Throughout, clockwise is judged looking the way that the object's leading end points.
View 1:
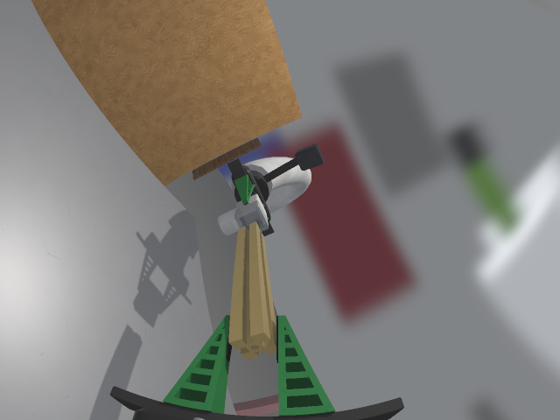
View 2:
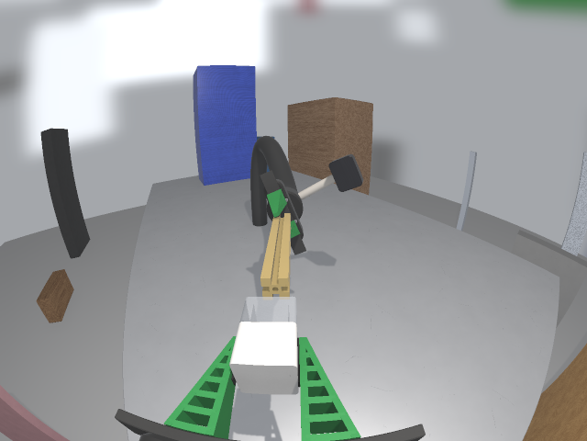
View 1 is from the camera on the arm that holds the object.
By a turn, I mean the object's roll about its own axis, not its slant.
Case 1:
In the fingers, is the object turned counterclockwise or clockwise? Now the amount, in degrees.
21° counterclockwise
